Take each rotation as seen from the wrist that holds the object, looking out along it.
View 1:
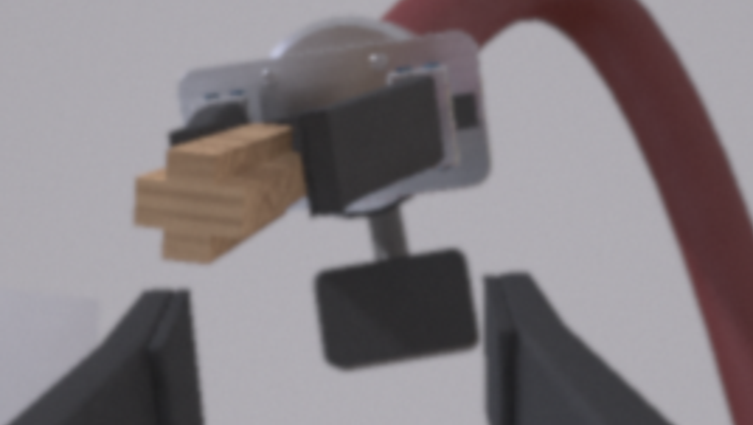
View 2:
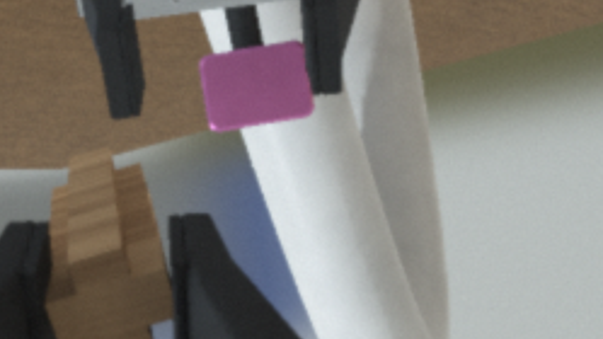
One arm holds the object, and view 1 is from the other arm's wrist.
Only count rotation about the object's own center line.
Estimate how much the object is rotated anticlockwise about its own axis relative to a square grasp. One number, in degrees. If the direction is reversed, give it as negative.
13
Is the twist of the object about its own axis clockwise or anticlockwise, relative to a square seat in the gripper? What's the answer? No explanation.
anticlockwise
